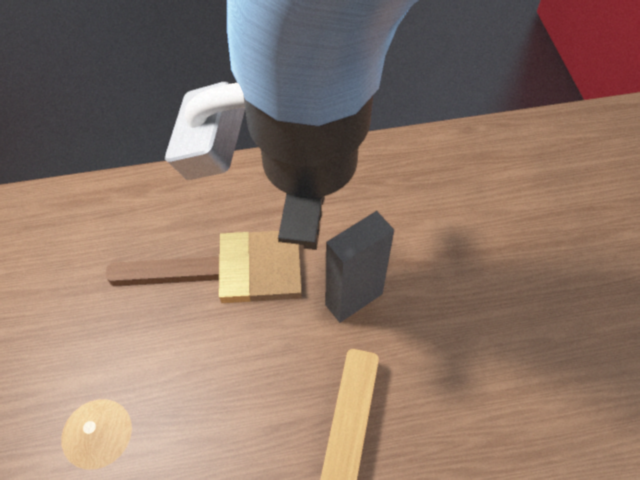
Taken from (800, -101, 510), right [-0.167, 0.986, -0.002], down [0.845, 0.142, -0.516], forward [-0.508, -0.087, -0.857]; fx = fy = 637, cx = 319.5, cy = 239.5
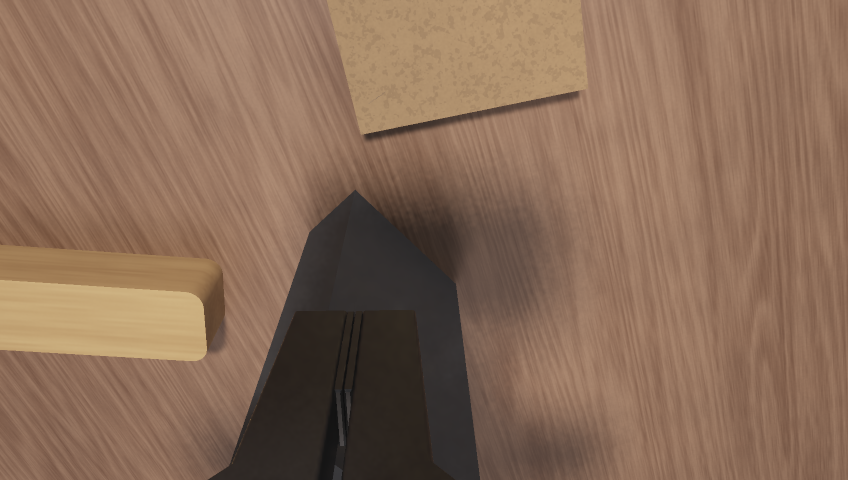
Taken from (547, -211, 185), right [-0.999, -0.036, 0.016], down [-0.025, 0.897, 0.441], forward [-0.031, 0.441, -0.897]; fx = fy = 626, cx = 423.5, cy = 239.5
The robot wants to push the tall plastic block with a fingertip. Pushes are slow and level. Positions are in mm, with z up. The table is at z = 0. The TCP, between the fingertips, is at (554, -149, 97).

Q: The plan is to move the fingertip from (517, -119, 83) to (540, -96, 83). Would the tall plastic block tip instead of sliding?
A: Yes
